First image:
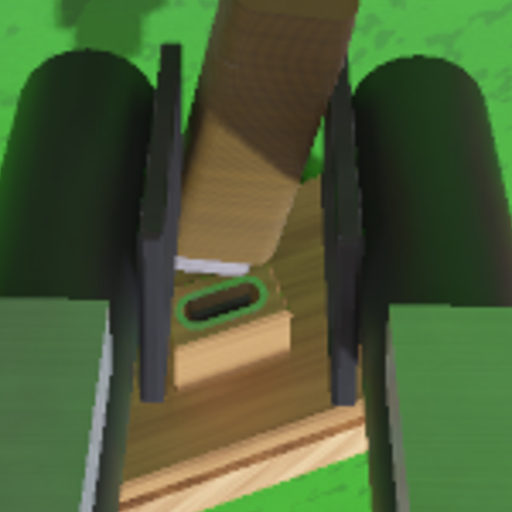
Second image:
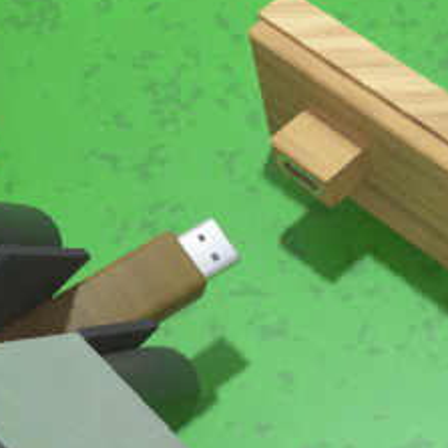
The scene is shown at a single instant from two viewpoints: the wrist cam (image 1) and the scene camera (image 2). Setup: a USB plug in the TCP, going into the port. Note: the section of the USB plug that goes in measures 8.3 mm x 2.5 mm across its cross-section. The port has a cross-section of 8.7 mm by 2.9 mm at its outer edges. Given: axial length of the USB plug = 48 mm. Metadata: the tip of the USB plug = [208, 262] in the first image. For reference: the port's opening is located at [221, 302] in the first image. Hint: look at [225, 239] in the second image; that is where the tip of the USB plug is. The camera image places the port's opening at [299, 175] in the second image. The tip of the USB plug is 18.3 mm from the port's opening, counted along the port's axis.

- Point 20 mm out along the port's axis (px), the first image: [221, 204]
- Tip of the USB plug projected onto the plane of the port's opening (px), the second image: [309, 166]
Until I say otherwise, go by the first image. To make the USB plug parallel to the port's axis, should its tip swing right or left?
Right
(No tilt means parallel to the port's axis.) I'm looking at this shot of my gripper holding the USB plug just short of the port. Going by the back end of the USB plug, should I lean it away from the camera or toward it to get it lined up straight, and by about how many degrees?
Away from the camera, 2°
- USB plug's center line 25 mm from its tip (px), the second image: [81, 326]
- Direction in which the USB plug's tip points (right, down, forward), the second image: [0.74, -0.47, 0.47]
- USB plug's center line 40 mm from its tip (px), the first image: [280, 32]
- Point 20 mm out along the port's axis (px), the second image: [208, 253]
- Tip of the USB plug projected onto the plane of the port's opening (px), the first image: [209, 350]
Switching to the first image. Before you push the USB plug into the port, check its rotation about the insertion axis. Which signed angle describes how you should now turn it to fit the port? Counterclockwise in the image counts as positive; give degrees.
+22°
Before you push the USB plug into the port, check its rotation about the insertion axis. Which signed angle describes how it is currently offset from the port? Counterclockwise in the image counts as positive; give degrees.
-22°
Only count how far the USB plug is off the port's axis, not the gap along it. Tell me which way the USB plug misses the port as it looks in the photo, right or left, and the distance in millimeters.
Left, 1.4 millimeters
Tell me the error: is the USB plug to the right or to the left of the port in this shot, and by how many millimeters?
To the left, 1.4 millimeters
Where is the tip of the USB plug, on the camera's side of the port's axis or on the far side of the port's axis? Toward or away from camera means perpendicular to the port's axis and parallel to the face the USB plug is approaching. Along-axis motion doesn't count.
Camera's side
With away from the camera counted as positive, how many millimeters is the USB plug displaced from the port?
-5.6 mm
